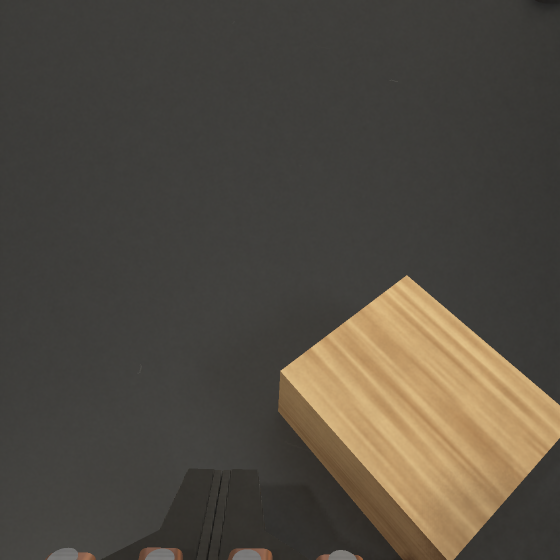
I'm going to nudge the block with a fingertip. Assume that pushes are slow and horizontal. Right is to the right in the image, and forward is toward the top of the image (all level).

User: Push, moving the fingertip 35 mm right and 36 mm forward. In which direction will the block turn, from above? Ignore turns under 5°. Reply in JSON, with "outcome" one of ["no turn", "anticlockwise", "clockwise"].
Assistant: {"outcome": "clockwise"}

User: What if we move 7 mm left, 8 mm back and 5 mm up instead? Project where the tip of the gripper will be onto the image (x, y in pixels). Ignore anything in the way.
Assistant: [184, 533]

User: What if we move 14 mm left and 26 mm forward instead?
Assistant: [173, 383]

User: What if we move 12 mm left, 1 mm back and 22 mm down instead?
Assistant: [182, 518]

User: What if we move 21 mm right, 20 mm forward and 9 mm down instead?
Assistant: [312, 418]

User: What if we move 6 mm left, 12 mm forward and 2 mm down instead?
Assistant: [201, 441]

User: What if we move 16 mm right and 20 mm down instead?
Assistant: [291, 511]

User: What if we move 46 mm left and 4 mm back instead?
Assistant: [1, 515]
